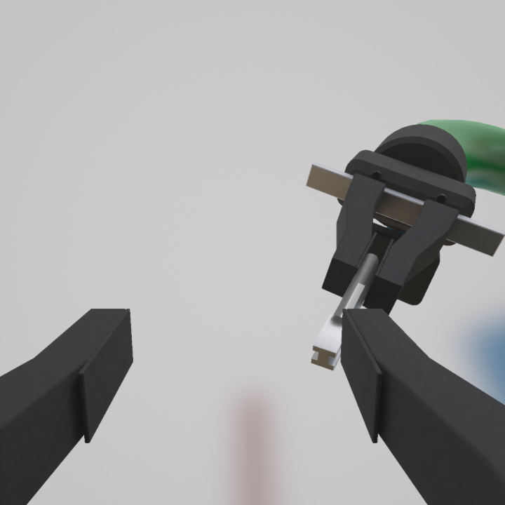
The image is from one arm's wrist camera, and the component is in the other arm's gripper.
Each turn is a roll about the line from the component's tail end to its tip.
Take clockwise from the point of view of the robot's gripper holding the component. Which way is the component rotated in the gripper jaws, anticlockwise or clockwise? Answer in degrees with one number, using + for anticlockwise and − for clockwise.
-10
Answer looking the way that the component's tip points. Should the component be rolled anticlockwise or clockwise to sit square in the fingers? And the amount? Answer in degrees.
anticlockwise, 10 degrees
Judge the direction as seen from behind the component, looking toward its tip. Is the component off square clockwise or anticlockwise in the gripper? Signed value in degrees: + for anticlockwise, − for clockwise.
-10
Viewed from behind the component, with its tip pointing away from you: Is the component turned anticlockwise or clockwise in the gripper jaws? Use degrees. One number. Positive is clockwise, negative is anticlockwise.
10
